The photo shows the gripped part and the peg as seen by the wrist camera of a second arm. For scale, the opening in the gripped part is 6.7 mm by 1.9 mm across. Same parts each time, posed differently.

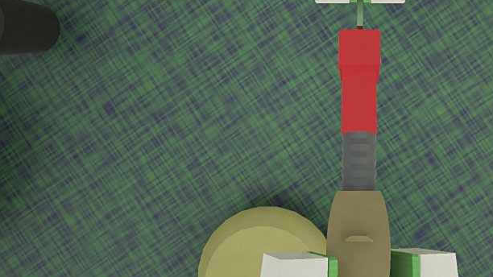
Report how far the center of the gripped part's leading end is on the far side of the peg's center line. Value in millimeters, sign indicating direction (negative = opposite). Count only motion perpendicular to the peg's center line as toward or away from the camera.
-0.2
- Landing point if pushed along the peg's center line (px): (359, 30)
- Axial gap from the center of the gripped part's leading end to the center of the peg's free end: 2.8 mm

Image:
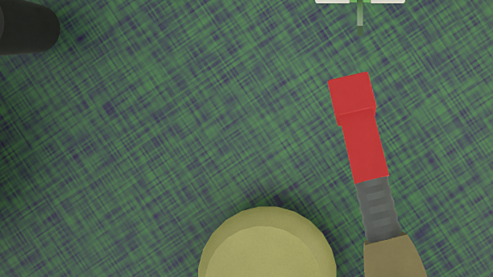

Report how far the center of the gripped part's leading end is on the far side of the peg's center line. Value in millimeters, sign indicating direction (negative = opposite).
2.4
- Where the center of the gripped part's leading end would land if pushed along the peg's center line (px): (348, 34)
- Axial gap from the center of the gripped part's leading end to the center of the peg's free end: 13.0 mm

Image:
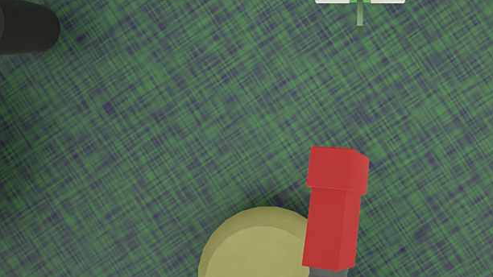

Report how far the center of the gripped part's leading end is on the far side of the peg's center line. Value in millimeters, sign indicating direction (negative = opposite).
0.5
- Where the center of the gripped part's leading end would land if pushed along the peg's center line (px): (343, 31)
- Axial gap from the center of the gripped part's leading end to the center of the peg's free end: 29.6 mm

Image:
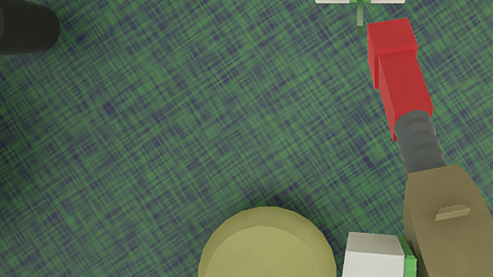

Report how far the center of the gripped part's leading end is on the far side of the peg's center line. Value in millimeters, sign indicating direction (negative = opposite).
-3.6
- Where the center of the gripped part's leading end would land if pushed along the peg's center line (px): (386, 24)
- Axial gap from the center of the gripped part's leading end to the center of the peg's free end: 4.3 mm

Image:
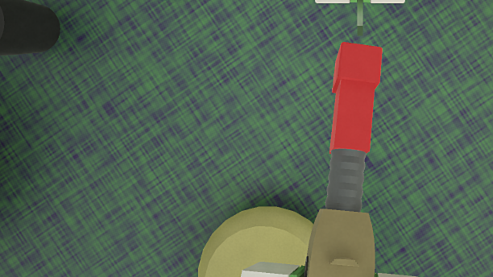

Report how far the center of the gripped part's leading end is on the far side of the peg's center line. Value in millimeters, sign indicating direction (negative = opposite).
-1.0
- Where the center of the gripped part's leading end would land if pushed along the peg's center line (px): (357, 29)
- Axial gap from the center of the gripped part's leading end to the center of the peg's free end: 6.7 mm

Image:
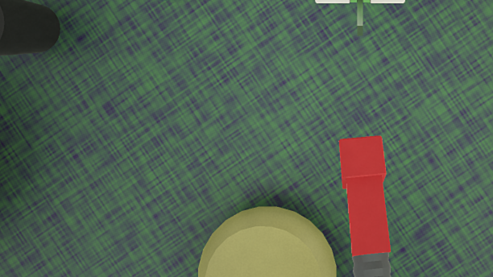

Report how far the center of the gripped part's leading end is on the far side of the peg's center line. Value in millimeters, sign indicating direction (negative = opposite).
3.4
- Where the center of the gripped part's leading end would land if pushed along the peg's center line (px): (359, 36)
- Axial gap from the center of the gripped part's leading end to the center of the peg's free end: 27.7 mm

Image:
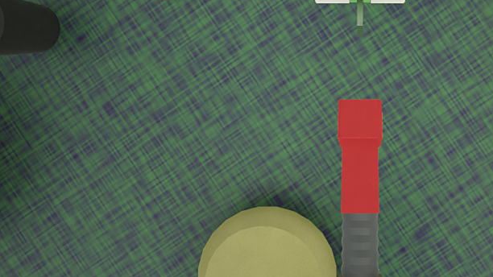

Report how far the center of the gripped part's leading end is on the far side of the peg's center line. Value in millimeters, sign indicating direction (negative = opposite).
0.0
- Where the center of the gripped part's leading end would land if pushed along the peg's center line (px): (360, 30)
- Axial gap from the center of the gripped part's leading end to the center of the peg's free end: 19.3 mm

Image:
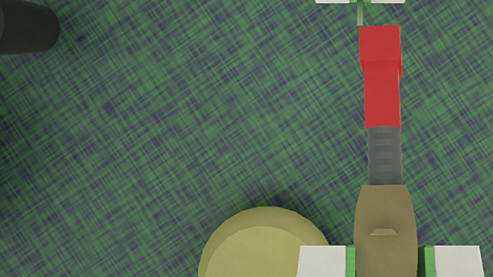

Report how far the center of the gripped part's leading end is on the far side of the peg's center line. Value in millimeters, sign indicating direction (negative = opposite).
0.3
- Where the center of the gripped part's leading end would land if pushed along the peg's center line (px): (380, 31)
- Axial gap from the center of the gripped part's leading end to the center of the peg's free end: 1.6 mm
